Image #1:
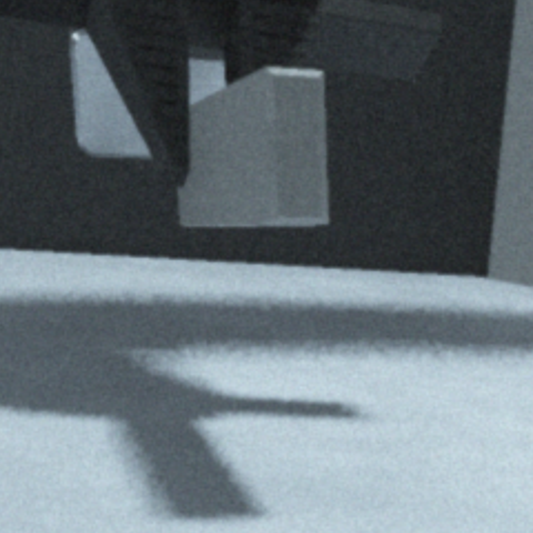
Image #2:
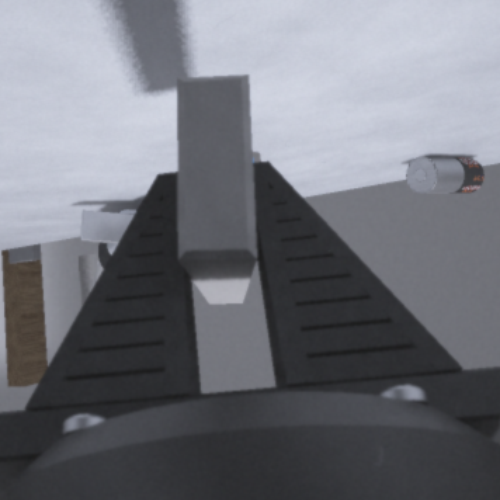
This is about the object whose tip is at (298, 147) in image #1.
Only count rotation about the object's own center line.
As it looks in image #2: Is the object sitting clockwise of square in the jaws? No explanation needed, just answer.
yes
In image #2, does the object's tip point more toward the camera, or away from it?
away
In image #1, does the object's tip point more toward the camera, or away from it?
toward
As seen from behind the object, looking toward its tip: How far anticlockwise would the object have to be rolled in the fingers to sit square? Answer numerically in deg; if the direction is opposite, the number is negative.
5.0
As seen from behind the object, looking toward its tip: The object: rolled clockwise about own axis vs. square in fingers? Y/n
yes
